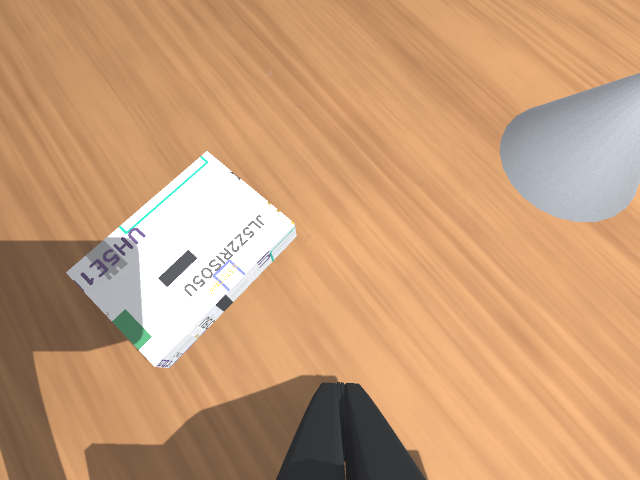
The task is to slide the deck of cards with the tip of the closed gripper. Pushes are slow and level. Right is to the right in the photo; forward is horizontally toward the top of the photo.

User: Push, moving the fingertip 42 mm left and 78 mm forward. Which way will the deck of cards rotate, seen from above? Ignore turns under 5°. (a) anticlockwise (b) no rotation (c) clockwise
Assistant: a
